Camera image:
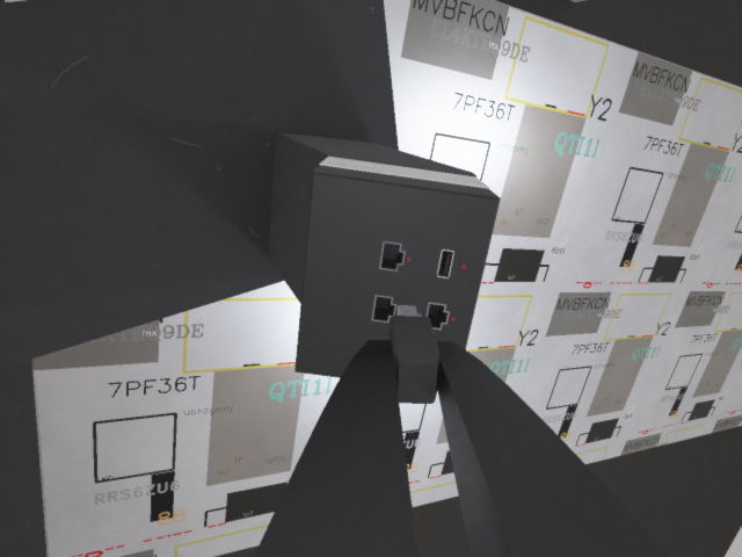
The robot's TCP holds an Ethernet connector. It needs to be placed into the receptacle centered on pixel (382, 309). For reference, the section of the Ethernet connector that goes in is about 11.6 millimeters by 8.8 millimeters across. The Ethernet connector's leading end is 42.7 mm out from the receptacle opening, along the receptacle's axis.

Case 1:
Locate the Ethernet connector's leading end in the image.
[405, 319]
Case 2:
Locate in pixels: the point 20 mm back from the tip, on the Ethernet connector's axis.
[410, 343]
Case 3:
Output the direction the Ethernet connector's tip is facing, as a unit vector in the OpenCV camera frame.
[0.00, -0.32, 0.95]
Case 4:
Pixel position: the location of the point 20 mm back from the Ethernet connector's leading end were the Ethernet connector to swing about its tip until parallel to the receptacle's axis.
[408, 344]
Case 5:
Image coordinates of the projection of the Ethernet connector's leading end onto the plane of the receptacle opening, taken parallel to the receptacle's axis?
[402, 280]
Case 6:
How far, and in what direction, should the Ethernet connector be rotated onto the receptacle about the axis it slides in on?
6.4 degrees clockwise
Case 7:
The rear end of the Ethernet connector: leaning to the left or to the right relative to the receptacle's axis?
Right
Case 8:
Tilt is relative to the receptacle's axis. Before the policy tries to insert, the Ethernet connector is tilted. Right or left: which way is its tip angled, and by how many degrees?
Left, 2.0 degrees
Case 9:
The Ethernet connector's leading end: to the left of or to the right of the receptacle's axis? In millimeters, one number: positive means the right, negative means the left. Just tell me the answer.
10.0
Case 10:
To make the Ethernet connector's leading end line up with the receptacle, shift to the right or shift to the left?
Left
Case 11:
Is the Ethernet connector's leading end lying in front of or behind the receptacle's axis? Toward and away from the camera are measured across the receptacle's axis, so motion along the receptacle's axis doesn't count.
In front
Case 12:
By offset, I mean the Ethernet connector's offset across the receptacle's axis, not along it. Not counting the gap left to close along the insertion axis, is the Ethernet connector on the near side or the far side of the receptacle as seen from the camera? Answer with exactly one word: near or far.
near
